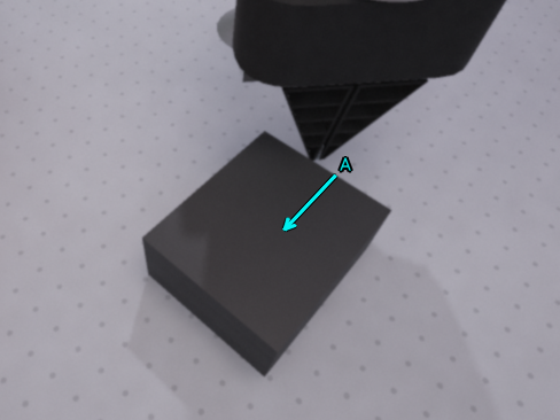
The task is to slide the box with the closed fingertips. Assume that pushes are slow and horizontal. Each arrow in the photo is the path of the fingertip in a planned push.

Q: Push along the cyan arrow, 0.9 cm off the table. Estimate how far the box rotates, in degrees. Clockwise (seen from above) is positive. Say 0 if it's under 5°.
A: 0
